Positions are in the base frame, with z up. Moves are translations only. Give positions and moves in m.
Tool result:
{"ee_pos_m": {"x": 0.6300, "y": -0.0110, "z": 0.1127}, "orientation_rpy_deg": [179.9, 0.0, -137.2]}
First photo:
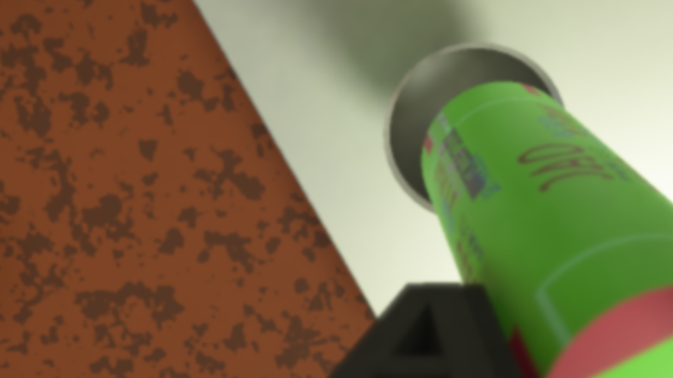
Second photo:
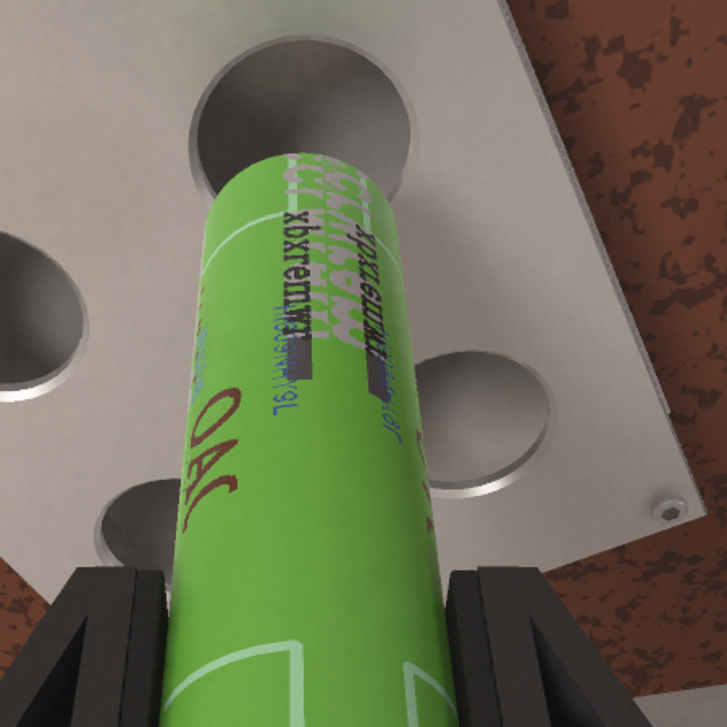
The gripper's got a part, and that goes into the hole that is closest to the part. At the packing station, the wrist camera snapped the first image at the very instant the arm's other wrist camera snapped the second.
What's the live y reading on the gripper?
-0.0110 m
